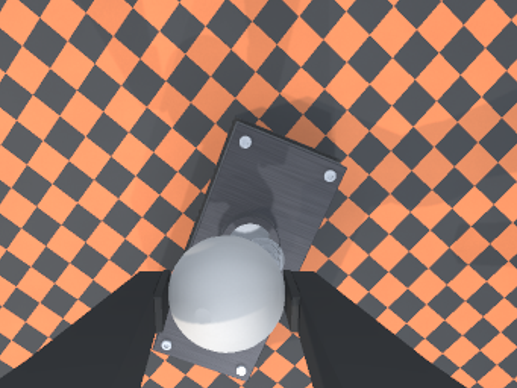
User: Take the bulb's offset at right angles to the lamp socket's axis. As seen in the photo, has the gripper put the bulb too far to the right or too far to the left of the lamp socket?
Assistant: It has put it too far to the right.

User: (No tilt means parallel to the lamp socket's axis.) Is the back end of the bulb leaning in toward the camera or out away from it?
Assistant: toward

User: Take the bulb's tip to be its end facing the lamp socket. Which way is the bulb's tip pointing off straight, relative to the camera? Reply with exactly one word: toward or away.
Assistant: away

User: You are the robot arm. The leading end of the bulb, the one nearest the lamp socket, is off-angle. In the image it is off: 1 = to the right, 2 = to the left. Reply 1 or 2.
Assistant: 1
